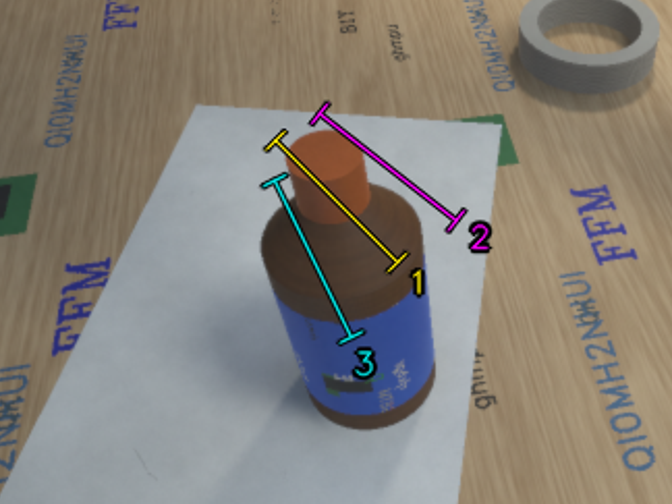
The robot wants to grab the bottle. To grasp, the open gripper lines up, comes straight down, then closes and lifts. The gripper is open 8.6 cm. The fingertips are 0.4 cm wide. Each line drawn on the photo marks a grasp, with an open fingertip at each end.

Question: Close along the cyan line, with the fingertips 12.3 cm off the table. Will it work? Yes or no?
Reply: No
